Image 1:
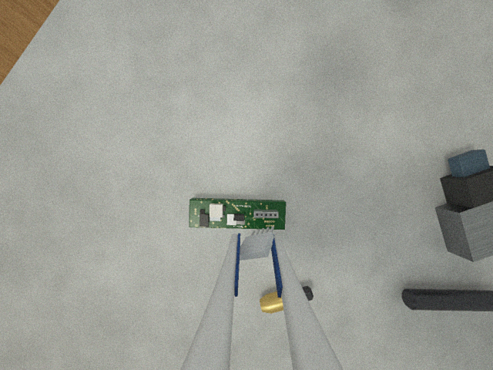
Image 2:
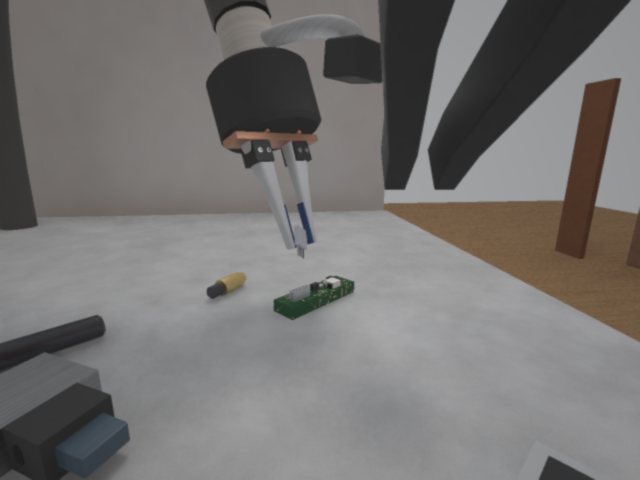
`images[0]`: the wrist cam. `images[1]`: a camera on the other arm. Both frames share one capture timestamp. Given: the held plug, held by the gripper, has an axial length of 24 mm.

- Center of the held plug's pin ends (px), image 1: (263, 228)
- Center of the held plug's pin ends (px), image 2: (300, 256)
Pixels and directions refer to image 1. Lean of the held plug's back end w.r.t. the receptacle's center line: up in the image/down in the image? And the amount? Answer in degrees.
21° down
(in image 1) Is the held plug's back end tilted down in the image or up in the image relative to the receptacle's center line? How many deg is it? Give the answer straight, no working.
21° down
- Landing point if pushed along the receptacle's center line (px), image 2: (301, 285)
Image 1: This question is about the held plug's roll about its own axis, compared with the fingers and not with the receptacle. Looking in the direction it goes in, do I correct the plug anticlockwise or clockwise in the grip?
clockwise
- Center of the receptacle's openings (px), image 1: (266, 215)
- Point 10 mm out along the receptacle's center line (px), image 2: (300, 276)
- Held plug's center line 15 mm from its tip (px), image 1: (256, 244)
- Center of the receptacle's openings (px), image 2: (300, 287)
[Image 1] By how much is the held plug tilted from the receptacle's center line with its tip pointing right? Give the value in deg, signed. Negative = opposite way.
21
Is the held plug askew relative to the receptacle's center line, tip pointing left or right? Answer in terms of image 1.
Right
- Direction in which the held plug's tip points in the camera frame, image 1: [0.35, -0.43, 0.83]
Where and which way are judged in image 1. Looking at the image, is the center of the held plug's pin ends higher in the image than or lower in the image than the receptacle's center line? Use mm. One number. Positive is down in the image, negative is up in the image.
3
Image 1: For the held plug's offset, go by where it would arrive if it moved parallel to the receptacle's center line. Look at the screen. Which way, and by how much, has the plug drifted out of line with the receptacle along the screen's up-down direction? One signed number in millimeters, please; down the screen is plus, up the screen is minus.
+3 mm
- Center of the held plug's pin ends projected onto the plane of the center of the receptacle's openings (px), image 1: (260, 219)
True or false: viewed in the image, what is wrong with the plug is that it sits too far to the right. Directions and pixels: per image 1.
False
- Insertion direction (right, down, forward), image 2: [-0.01, 0.97, 0.25]
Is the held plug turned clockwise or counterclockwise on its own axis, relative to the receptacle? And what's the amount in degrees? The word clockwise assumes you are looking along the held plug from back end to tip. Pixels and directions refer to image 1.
26° counterclockwise
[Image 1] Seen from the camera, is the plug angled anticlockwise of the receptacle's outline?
Yes
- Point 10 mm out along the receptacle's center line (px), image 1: (267, 218)
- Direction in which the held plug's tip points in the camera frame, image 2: [0.03, 0.96, -0.26]
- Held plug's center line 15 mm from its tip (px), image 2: (300, 239)
